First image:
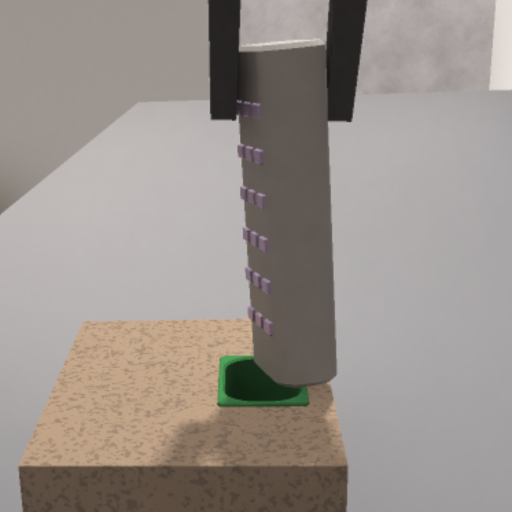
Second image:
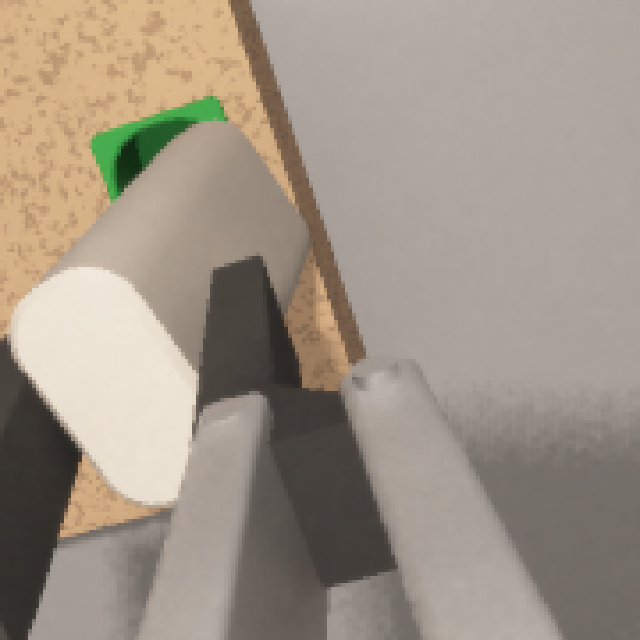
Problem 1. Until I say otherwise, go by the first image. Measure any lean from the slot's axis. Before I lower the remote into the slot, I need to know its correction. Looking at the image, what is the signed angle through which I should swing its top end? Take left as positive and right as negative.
-3°
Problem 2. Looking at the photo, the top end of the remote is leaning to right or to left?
left
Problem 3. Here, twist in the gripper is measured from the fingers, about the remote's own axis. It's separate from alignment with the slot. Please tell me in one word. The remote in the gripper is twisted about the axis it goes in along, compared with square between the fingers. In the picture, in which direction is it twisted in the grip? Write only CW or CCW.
CCW
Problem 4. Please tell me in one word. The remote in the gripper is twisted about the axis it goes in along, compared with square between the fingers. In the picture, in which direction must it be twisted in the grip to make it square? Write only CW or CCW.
CW
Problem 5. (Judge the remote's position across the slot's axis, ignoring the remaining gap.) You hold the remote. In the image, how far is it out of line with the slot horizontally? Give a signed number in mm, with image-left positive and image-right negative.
-9.7 mm
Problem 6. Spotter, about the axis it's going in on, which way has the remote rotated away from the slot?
Counterclockwise
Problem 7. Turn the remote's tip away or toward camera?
away
